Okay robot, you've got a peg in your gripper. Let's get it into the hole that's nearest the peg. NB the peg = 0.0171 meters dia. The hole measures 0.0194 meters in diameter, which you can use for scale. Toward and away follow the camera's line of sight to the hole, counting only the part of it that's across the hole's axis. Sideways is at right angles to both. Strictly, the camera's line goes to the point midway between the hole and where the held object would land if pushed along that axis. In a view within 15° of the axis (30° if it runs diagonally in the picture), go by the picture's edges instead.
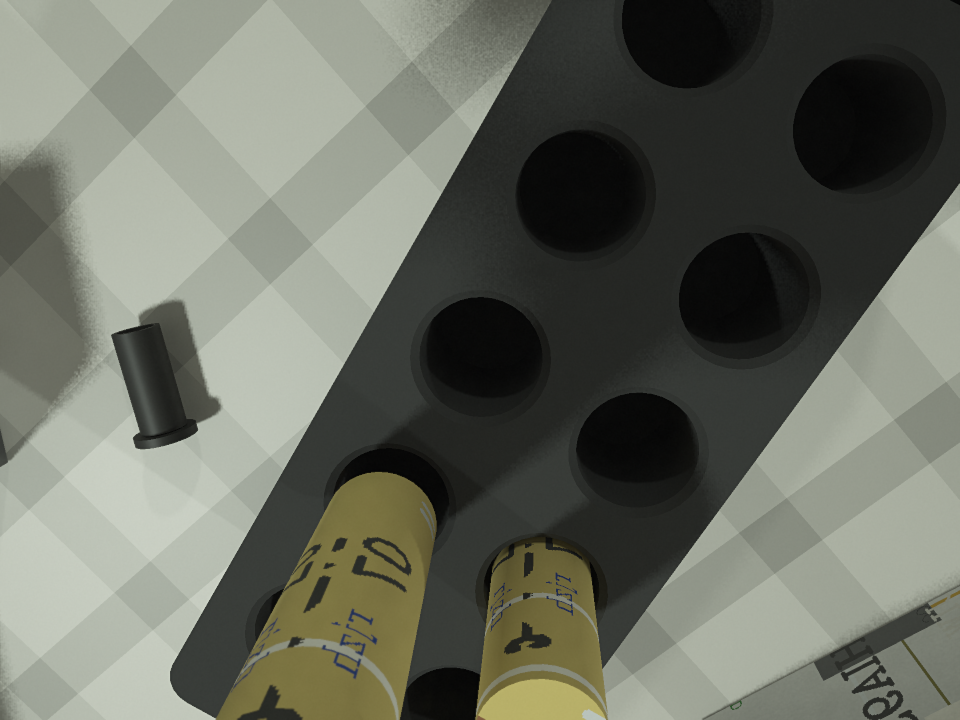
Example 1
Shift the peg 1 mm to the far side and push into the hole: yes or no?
Yes. It's already straight, so go ahead.
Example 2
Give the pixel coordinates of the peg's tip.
(381, 524)
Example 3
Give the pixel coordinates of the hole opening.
(389, 506)
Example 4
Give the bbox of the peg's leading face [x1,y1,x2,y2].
[326, 472, 436, 575]
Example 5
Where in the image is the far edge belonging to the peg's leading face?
(361, 571)
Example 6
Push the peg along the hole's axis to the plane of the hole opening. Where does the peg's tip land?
(390, 502)
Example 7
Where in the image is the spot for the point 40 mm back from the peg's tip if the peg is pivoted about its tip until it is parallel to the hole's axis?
(315, 681)
